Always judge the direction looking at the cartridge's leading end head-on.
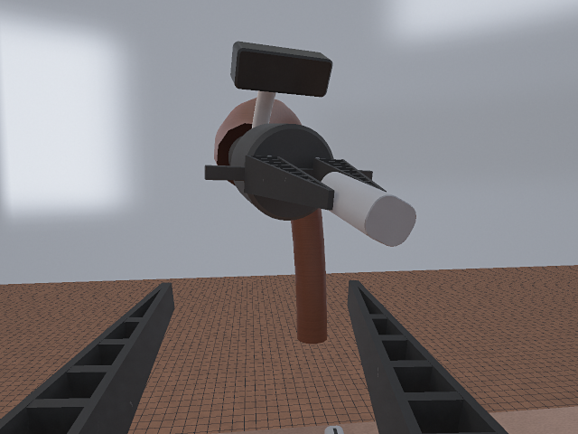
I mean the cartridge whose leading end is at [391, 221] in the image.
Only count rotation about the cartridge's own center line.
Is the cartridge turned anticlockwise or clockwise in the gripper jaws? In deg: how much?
Clockwise, 24°
